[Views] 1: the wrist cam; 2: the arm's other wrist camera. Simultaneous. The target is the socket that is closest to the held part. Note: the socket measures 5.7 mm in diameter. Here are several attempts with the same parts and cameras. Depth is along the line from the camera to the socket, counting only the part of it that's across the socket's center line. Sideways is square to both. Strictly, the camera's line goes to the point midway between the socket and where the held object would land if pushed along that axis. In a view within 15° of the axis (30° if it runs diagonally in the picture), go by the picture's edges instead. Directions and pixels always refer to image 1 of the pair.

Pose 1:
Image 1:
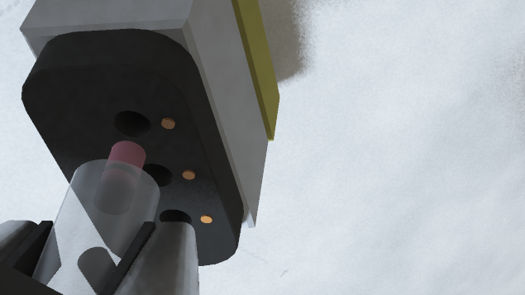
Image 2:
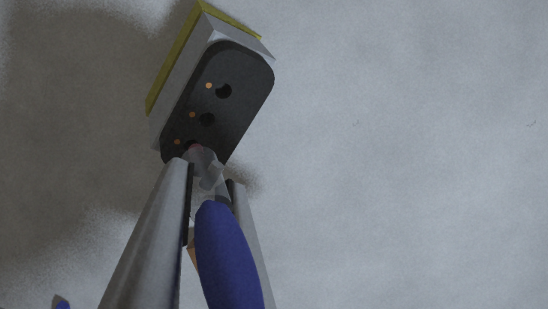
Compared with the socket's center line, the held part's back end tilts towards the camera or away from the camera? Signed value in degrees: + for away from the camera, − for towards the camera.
0
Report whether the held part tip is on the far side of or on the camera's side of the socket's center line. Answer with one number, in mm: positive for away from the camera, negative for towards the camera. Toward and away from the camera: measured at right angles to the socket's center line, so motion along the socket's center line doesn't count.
1.6
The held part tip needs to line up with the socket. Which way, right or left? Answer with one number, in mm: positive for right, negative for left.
-0.9
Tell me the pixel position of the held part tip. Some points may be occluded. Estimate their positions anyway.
[129, 151]
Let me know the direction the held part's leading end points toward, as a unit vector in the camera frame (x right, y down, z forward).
[-0.01, -0.73, 0.69]

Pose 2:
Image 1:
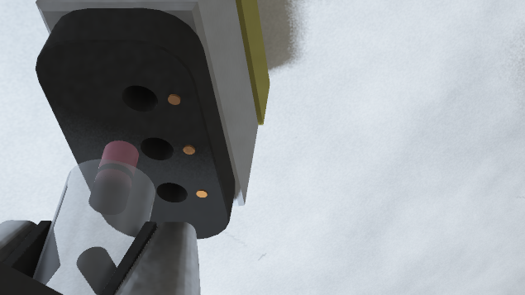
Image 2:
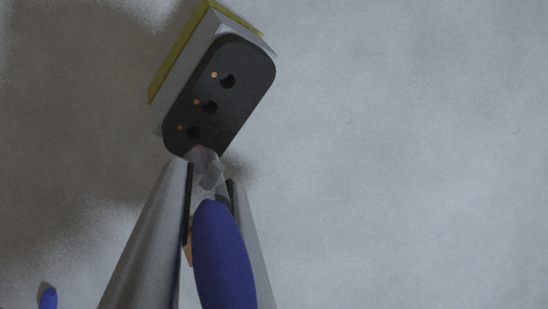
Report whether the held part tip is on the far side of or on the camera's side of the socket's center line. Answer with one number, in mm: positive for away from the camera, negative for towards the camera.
0.3
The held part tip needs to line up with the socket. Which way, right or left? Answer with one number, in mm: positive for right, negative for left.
-0.1
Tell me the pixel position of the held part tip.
[121, 151]
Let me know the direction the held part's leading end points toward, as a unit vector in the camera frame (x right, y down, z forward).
[-0.06, -0.73, 0.68]

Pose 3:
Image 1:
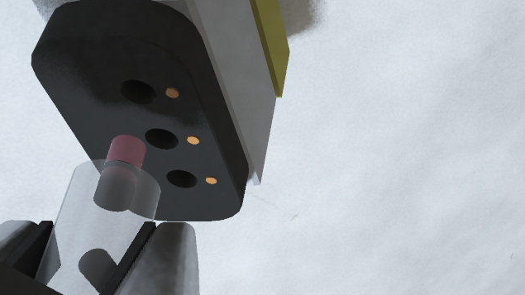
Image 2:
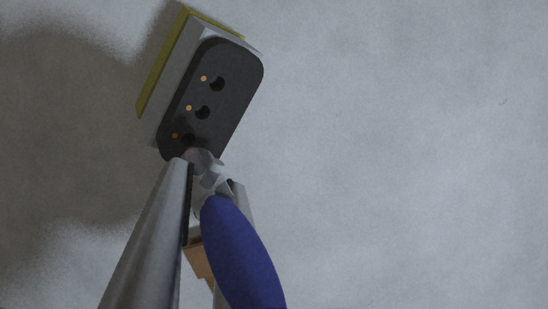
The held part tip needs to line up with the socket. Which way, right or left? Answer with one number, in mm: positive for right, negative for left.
-1.3
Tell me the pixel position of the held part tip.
[129, 144]
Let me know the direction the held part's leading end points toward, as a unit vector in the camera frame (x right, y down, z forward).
[0.02, -0.80, 0.60]

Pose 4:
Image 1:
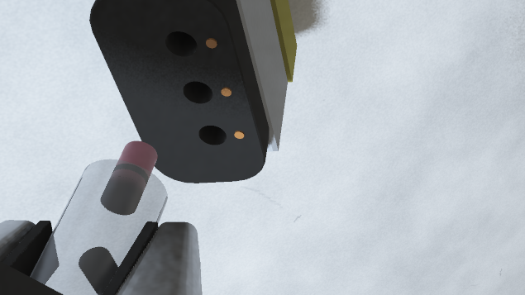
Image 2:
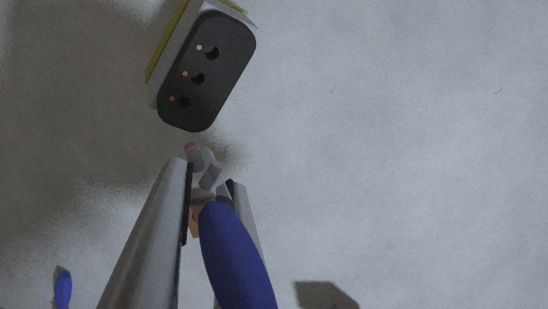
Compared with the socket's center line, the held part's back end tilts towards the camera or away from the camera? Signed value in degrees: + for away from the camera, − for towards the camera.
2
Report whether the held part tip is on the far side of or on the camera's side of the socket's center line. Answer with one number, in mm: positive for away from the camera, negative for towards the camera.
-1.8
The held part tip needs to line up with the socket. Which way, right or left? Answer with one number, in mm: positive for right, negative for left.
0.8
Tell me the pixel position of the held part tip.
[141, 151]
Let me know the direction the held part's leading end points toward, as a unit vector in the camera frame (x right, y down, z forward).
[0.08, -0.73, 0.68]

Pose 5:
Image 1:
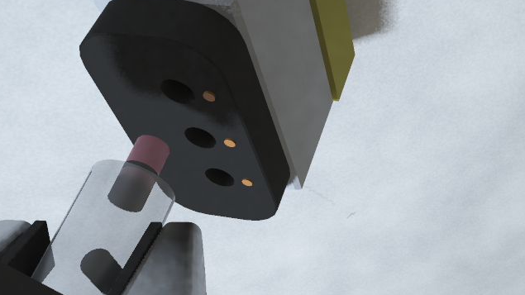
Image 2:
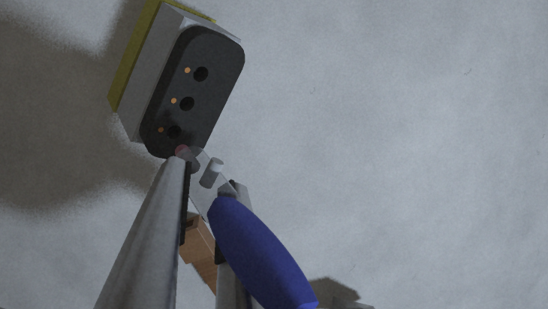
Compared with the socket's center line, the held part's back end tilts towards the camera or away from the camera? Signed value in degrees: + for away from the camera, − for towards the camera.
0
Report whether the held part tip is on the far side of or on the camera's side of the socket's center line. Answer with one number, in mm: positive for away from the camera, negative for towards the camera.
-1.5
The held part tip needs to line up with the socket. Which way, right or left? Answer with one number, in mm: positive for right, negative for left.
-0.6
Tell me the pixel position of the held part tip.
[153, 145]
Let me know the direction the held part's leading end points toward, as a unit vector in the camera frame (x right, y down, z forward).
[0.20, -0.80, 0.57]

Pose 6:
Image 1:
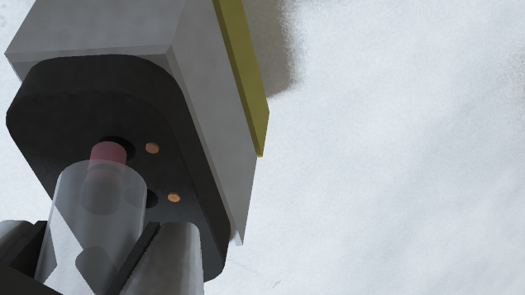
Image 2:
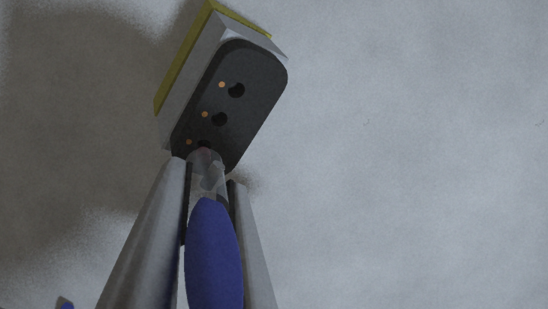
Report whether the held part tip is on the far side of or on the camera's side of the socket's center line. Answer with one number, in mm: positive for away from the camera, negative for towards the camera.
-0.9
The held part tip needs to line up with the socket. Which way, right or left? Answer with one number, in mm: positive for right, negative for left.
0.8
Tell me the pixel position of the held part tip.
[109, 152]
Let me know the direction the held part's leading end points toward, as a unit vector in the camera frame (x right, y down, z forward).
[-0.14, -0.72, 0.68]
